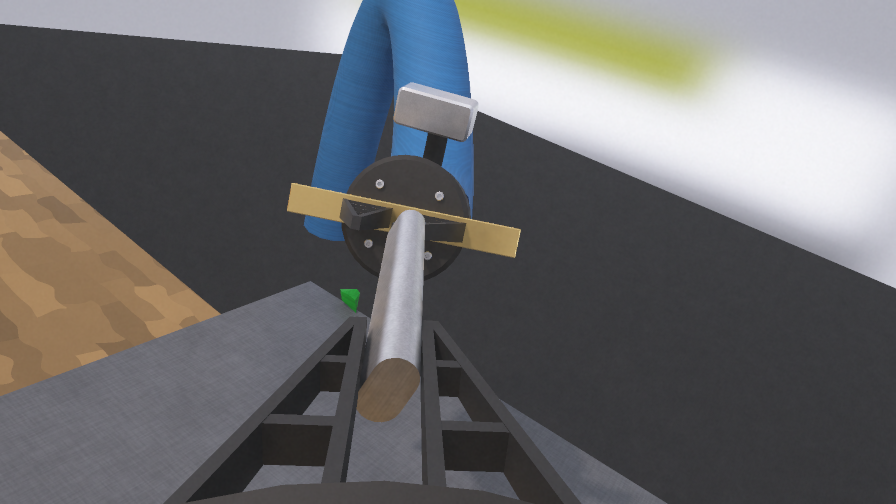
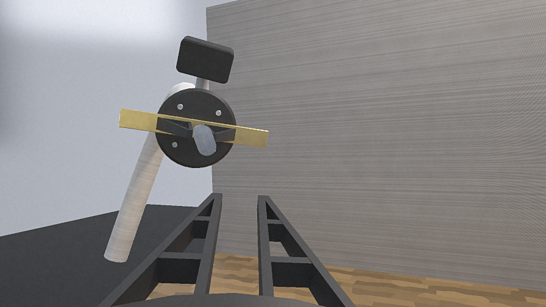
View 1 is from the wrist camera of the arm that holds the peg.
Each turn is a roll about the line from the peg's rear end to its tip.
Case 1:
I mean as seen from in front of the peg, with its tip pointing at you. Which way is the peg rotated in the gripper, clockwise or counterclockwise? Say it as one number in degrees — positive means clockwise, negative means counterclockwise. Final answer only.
-27
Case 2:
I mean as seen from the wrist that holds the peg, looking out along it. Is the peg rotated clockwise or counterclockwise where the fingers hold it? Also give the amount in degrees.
clockwise, 27 degrees
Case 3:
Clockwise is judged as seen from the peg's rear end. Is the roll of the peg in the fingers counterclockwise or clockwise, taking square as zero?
clockwise
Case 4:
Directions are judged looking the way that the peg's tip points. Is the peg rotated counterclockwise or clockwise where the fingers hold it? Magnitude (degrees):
clockwise, 27 degrees
